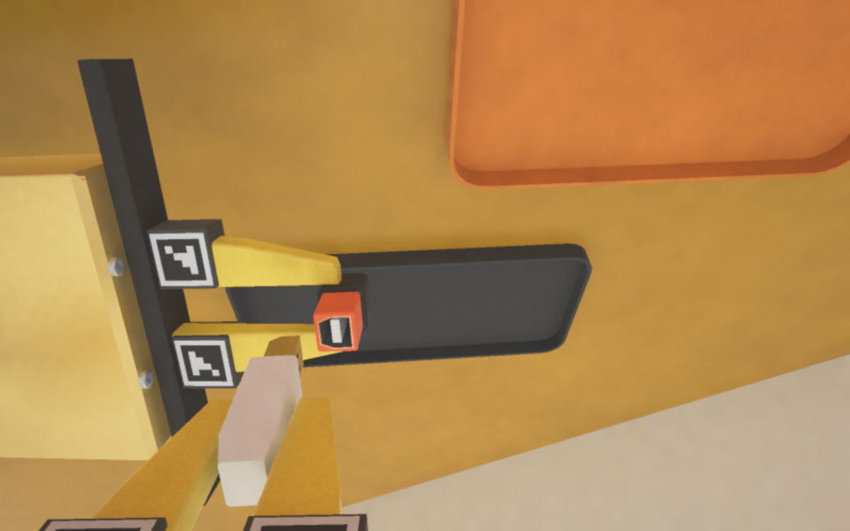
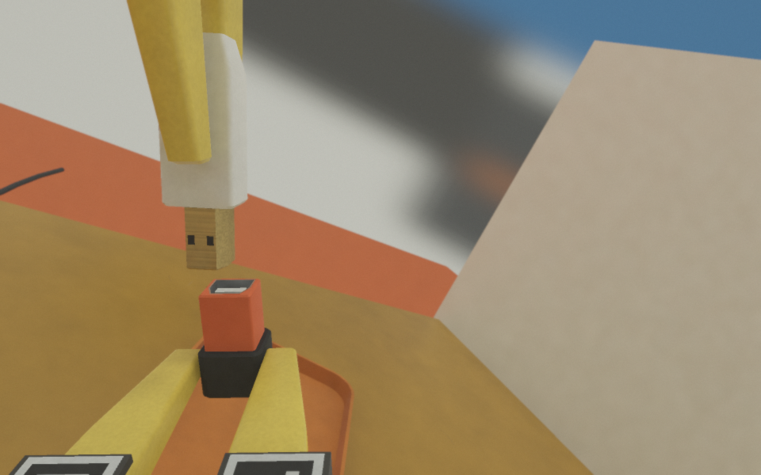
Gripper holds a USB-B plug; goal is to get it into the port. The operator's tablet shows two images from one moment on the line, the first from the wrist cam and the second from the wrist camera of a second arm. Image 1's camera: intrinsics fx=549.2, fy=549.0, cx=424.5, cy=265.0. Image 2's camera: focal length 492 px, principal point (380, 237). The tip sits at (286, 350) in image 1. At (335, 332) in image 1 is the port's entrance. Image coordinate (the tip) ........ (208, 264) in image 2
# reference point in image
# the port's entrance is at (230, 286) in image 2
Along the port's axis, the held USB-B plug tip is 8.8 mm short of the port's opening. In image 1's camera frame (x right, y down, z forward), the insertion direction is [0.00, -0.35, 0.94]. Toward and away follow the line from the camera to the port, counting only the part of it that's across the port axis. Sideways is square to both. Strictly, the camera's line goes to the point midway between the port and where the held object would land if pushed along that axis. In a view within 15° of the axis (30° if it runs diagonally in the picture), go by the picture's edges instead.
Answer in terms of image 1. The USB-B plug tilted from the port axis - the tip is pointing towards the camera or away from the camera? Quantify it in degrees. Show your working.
If it were straight, the USB-B plug would be seen about 32° from end-on
It's seen about 34° from end-on
Its back end leans 34 - 32 = 2° away from the camera, so its tip points towards the camera
Final answer: Towards, 2°

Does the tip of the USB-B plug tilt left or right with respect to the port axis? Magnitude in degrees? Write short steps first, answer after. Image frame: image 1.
Tip at (286, 350)
30 mm back along its center line: (259, 436)
If it were straight, that would be at (248, 429)
The difference has a component of 12.6 px right
At about 5.42 px/mm, that's 12.6 / 5.42 = 2.3 mm
Its back end leans asin(2.3 / 30) = 4° that way, so its tip points left
Final answer: Left, 4°

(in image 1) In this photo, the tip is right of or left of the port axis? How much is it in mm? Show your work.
Tip at (286, 350), port at (335, 332)
Gap along the axis ≈ 8.8 mm
Pushed straight in, it lands at (294, 332)
Its miss has a component of 38.0 px left
Scale that way ≈ 4.0 px/mm
Offset = 38.0 / 4.0 = 9.5 mm
Final answer: Left, 9.5 mm

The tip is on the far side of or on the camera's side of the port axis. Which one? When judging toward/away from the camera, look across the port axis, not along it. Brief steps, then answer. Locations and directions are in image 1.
Image 1: tip at (286, 350), port at (335, 332)
Image 2: tip at (208, 264), port at (230, 286)
Let g be the gap along the axis, d the offset away from image 1's camera, and s the offset to the right in image 1
s ≈ -9.5 mm
In image 1 it looks 7.2 mm out along the axis: 0.48 g + 0.87 d + 0.06 s = 7.2
In image 2 it looks 4.7 mm out along the axis: 0.93 g - 0.25 d + 0.26 s = 4.7
Solving: g = 8.8 mm, d = 4.1 mm
Final answer: Far side
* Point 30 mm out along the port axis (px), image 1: (313, 401)
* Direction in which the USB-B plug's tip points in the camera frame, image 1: [-0.06, -0.40, 0.91]
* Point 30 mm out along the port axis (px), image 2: (216, 148)
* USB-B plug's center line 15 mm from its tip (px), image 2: (206, 187)
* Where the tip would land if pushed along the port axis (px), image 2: (213, 306)
